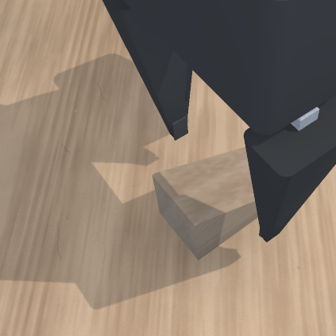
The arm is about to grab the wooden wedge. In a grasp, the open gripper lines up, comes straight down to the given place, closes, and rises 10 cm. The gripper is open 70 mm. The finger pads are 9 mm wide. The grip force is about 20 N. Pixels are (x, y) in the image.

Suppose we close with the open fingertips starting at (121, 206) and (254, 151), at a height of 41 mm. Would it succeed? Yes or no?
No
